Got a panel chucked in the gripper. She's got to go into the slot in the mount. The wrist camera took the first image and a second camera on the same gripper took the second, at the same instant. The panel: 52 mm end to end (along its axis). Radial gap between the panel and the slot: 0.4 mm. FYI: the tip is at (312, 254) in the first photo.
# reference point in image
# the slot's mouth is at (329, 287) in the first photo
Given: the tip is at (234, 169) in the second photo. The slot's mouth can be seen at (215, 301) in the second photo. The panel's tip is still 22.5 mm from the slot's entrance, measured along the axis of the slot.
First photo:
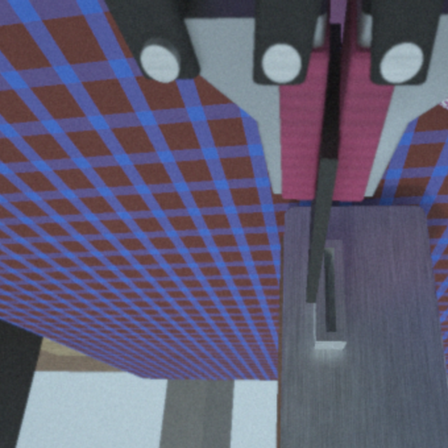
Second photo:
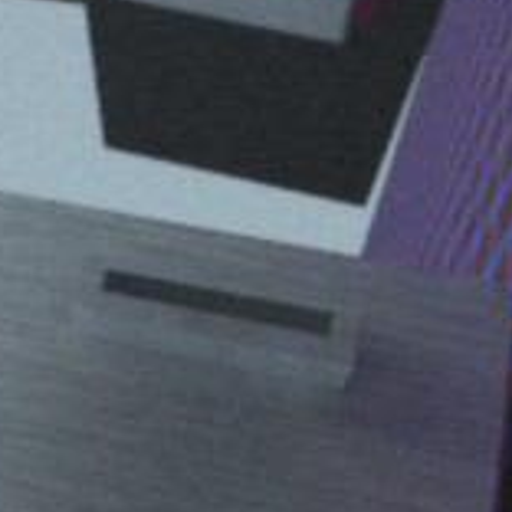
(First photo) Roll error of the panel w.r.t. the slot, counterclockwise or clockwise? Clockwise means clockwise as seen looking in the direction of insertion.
clockwise
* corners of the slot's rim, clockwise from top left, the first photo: (323, 247), (333, 247), (336, 331), (325, 331)
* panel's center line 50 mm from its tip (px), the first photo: (330, 94)
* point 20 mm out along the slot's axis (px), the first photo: (337, 259)
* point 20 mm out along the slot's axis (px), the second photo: (217, 232)
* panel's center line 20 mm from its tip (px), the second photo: (245, 58)
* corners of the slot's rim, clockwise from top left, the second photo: (106, 268), (335, 313), (331, 336), (100, 290)
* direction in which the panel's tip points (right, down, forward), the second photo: [0.07, 0.38, 0.92]
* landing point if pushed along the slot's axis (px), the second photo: (229, 255)
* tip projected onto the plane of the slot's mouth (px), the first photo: (308, 286)
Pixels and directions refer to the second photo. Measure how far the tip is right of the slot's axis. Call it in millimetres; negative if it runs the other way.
1.6
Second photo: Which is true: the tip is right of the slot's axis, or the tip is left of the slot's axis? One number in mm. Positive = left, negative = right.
-1.6
